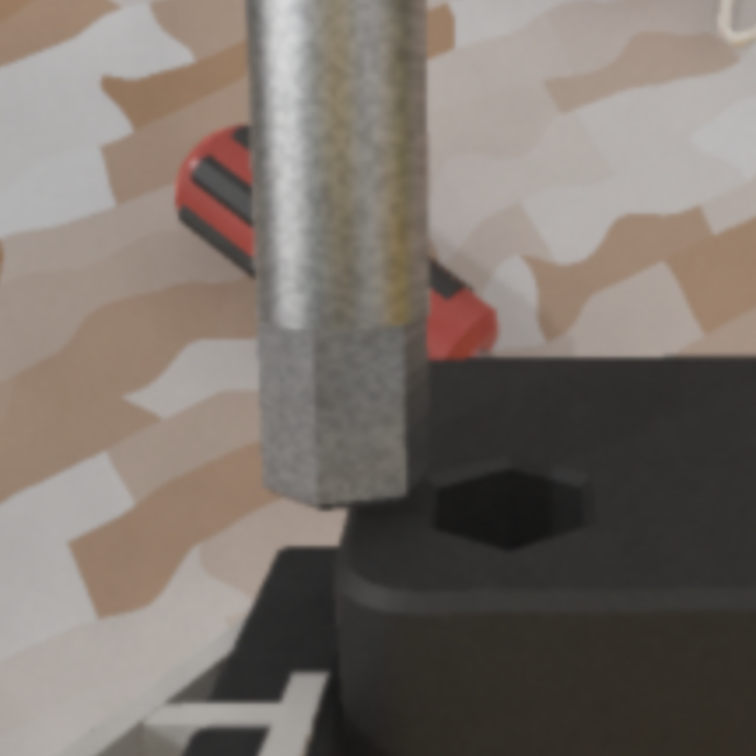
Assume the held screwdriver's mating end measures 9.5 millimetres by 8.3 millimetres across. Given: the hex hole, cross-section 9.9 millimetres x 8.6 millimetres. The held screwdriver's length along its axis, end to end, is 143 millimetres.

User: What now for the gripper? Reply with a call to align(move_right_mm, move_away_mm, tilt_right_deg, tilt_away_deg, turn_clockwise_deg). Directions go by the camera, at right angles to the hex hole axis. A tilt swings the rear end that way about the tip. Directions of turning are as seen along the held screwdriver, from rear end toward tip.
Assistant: align(9.1, -0.8, -1, -10, -12)

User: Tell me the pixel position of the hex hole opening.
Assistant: (508,498)

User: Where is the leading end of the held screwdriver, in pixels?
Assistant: (348,486)

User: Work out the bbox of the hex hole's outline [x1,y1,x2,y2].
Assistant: [431, 461, 585, 541]

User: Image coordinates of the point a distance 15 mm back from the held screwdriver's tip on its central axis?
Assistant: (341,224)

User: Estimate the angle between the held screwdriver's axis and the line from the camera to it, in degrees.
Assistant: 71.6

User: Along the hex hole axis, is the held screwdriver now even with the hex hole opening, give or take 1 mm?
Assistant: yes

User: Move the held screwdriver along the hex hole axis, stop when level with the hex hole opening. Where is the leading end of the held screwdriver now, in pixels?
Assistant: (348,500)

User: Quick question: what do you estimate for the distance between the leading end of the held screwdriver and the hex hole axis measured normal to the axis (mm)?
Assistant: 9
